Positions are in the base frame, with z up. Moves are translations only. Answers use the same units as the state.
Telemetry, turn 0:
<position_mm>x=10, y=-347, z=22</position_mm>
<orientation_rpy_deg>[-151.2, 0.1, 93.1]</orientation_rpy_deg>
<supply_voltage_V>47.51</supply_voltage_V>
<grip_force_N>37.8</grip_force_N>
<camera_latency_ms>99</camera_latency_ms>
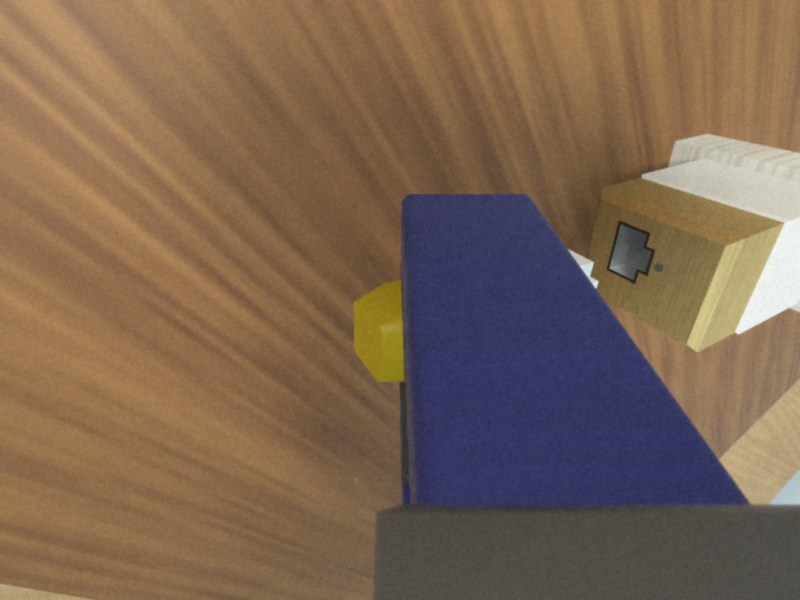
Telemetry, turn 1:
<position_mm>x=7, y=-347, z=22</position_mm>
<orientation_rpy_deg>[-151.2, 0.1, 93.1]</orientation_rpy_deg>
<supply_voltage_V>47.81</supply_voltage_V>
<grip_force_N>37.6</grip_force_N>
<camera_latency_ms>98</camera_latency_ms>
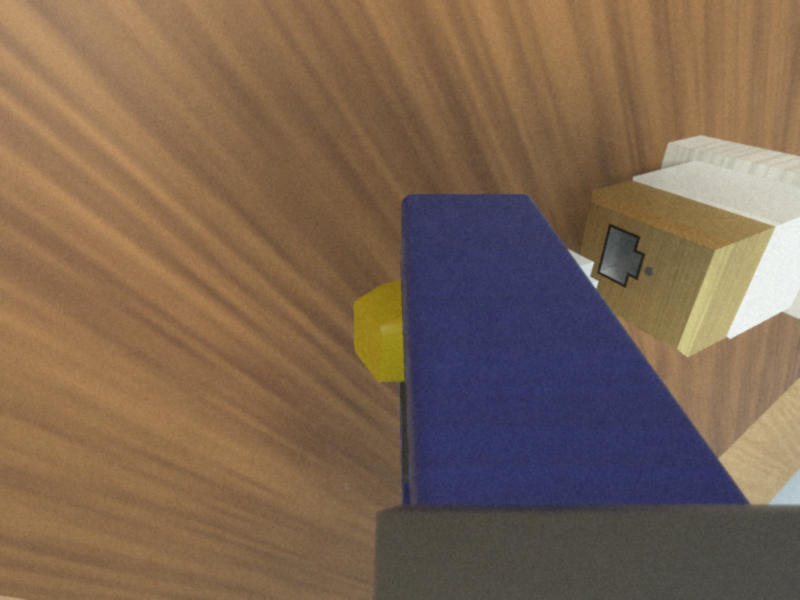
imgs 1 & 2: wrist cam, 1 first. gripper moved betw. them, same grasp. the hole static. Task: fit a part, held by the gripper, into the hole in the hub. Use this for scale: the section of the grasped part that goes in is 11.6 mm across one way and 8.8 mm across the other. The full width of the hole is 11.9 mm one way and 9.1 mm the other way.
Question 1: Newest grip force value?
37.6 N
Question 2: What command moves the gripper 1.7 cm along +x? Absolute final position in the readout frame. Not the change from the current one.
x=24, y=-347, z=22
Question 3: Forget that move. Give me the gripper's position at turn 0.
x=10, y=-347, z=22
